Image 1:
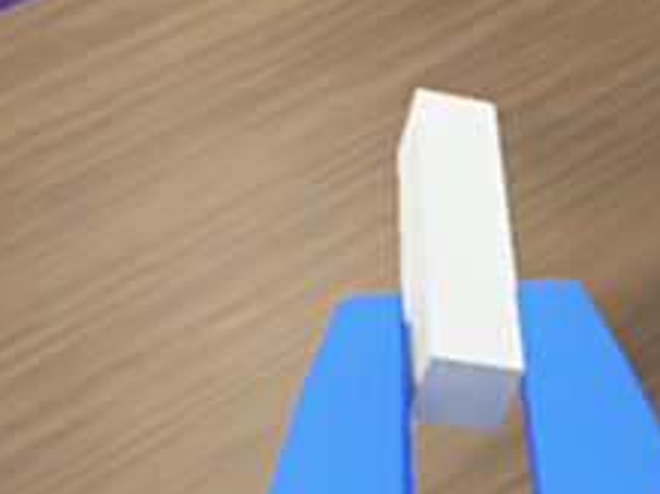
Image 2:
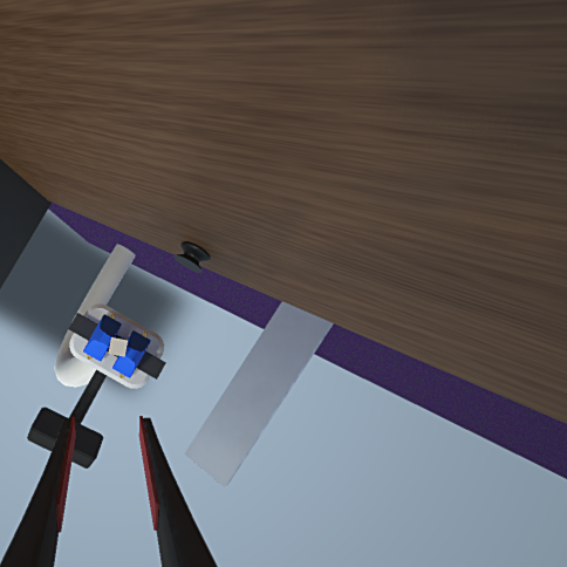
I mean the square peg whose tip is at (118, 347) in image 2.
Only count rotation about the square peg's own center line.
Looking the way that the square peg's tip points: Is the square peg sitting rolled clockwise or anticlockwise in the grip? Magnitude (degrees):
clockwise, 18.8°

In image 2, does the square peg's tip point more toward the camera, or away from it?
toward

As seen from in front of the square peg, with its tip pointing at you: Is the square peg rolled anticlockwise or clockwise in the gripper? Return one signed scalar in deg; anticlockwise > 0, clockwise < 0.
+18.8

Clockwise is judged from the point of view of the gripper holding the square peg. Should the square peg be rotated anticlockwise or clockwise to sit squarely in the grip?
anticlockwise

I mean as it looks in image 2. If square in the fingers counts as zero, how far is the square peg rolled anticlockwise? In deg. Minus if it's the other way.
+18.8
